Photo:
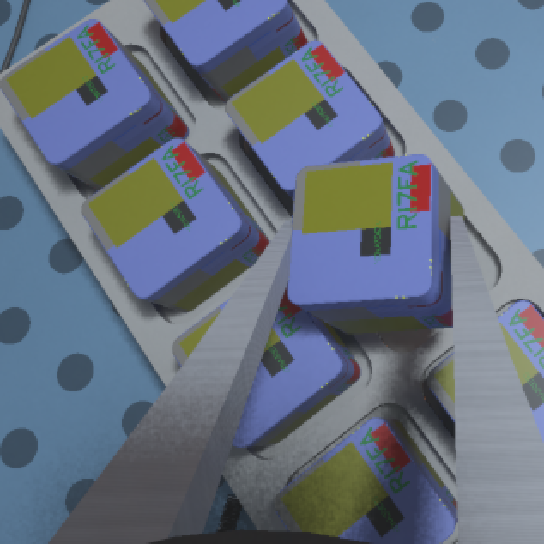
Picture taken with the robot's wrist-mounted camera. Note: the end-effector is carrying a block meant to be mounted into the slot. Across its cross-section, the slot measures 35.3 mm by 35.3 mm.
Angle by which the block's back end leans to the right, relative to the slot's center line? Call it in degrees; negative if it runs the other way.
-11
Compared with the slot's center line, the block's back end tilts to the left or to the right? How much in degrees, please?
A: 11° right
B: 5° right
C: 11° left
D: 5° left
C
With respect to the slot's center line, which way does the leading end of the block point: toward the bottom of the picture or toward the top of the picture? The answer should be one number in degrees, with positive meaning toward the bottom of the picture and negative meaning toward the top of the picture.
6
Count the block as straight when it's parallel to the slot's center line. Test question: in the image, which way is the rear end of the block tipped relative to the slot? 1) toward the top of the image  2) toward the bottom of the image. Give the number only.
1
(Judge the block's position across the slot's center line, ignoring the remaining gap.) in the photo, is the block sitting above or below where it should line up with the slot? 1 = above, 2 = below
2
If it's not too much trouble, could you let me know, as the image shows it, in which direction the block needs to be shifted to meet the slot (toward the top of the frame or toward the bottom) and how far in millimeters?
Toward the top of the frame, 5.4 mm
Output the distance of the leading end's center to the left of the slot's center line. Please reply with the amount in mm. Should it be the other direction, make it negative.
-0.2
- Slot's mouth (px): [412, 261]
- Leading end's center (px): [402, 266]
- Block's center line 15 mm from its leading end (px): [381, 247]
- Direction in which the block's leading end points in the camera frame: [0.23, 0.39, 0.89]
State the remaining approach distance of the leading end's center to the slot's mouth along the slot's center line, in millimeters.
Can't tell exactly from nearly end-on: probably 9 to 32 mm. A side view would settle it.
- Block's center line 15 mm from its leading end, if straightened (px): [394, 254]
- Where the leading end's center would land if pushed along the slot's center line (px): [413, 283]
